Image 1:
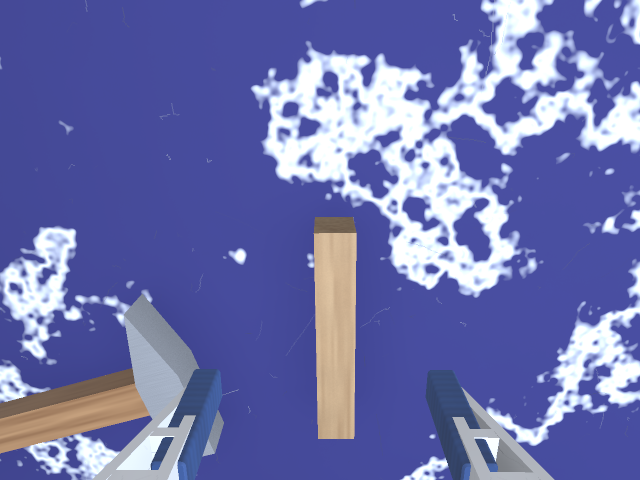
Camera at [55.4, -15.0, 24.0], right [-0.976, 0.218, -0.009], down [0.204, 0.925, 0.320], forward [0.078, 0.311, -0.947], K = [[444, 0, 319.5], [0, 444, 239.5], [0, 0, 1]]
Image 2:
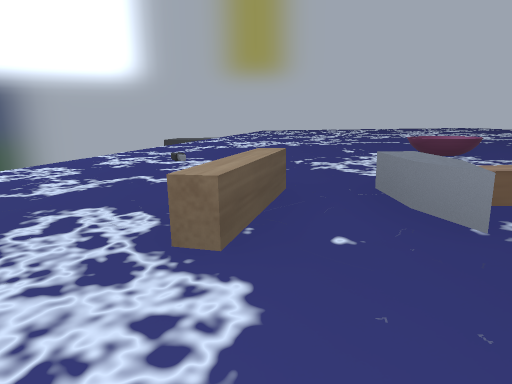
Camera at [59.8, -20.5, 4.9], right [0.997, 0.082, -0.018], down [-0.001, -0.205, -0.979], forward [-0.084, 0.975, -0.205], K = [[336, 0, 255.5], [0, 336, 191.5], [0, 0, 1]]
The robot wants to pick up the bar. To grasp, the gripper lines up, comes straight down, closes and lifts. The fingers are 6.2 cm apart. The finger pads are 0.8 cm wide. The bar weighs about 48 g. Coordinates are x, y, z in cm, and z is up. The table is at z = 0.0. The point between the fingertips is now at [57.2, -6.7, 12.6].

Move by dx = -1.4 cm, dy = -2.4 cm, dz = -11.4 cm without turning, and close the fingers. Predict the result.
The fingers miss it, and close on air.

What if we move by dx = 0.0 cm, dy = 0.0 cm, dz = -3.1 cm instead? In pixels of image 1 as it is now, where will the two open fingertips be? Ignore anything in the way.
[240, 330] and [407, 331]

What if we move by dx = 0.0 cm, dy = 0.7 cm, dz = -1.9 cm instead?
[239, 364] and [417, 365]
